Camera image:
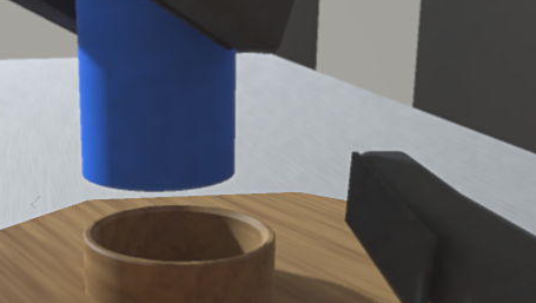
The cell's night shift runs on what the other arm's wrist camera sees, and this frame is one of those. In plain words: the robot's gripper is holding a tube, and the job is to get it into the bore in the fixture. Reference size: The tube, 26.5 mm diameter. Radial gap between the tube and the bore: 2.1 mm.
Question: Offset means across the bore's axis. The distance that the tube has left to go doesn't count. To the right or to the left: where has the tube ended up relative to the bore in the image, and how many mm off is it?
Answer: To the left, 4 mm

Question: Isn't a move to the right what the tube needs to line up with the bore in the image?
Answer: Yes

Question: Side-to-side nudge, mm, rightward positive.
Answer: 4 mm

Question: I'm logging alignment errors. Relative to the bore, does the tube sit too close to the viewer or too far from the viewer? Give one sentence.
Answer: It sits too close to the viewer.

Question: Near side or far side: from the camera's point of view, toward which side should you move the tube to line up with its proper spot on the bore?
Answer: Far side
